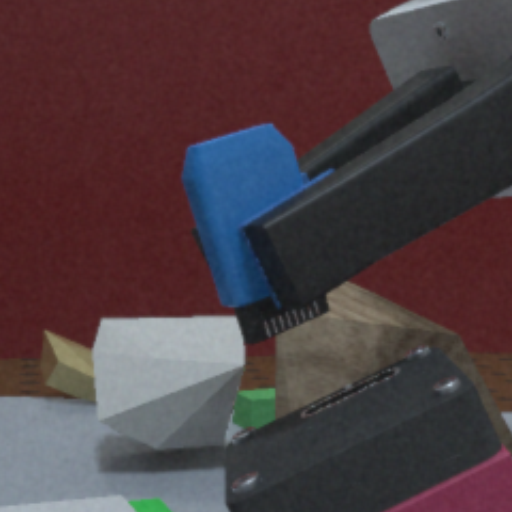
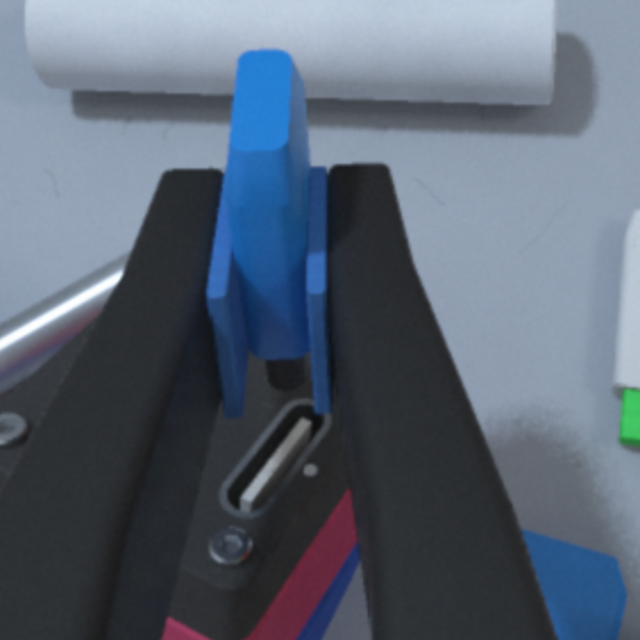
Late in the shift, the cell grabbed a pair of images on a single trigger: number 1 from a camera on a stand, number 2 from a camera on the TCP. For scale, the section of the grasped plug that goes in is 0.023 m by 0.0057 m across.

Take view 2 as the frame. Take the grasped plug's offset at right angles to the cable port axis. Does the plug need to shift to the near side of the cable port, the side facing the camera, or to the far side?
near
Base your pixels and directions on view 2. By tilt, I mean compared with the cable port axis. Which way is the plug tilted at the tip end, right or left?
Right
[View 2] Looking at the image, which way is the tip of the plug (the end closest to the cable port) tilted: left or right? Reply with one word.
right
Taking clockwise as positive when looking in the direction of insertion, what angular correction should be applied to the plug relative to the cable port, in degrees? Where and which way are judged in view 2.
29°
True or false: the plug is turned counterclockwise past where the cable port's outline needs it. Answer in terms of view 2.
True
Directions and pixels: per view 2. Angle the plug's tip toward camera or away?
toward
